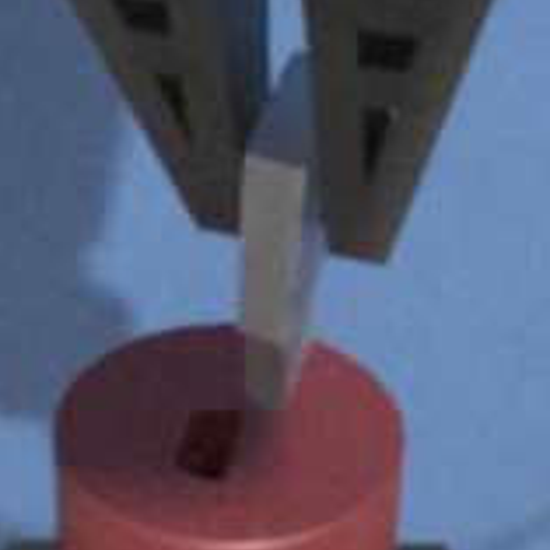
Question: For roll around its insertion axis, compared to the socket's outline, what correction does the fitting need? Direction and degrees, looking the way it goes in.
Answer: Counterclockwise 6°

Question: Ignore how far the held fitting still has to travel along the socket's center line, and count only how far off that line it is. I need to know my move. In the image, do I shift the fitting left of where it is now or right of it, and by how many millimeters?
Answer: Left of it, 6.1 mm

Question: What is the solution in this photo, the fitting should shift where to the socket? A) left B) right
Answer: A

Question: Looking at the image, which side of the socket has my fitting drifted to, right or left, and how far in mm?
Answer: Right, 6.1 mm

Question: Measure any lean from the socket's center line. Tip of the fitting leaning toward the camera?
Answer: No

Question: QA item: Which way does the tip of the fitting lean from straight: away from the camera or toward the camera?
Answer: The tip leans 19° away from the camera.
